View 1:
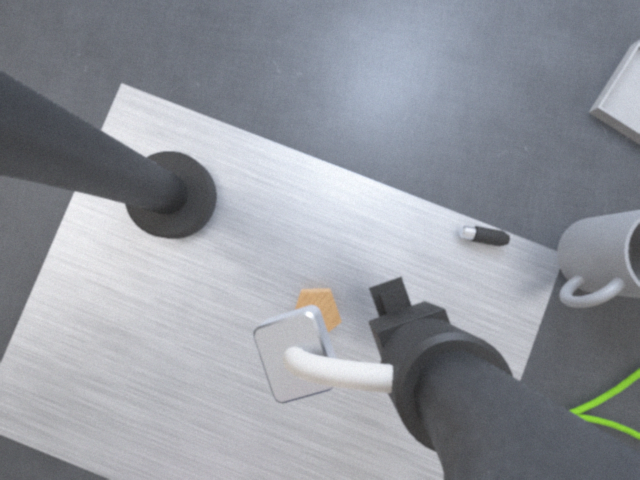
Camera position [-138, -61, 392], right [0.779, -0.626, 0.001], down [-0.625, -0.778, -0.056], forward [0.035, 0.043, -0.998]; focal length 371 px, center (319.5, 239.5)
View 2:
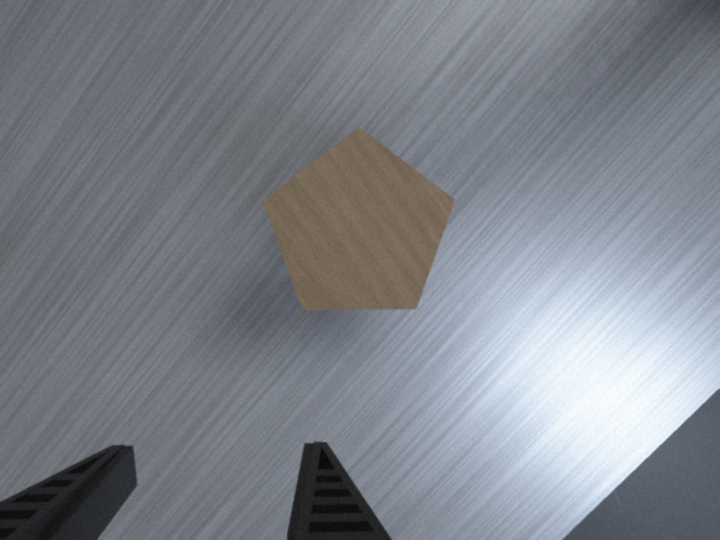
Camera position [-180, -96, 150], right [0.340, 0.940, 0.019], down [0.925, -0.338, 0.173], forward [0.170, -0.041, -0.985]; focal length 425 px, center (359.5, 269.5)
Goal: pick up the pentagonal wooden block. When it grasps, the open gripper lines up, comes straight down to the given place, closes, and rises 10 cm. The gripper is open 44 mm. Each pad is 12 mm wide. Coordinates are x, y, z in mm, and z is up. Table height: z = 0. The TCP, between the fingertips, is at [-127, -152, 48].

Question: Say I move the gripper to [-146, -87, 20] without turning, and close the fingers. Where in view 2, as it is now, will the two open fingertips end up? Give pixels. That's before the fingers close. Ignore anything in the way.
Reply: [346, 288] and [485, 286]

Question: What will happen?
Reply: A finger hits the pentagonal wooden block on the way in.

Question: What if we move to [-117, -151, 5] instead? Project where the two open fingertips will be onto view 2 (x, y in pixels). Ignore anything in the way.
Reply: [210, 411] and [330, 410]

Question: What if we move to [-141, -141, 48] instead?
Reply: [152, 404] and [325, 401]
